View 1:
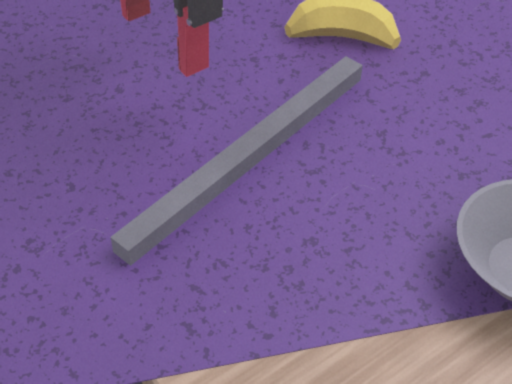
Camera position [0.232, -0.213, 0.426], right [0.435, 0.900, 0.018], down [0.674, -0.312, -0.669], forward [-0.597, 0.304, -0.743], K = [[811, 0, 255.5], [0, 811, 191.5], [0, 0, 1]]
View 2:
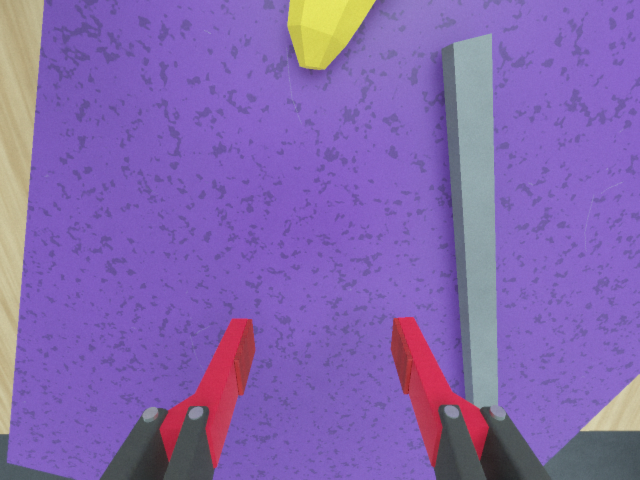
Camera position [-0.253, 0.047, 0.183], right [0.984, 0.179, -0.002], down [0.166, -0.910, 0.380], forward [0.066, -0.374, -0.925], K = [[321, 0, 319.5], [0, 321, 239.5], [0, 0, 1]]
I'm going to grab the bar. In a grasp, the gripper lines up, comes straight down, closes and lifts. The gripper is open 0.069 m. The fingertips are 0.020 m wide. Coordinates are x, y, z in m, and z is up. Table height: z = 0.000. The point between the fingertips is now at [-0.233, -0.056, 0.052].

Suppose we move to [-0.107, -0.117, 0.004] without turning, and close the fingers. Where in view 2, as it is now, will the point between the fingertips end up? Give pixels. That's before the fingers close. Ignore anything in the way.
[476, 383]

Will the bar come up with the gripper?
Yes.

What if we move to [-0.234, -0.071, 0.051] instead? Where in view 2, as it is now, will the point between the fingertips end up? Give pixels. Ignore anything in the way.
[314, 354]

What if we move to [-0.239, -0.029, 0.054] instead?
[321, 287]

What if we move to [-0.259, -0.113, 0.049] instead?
[259, 403]

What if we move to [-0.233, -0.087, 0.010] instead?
[313, 330]

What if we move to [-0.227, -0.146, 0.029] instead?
[307, 419]

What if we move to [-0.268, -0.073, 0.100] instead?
[223, 441]
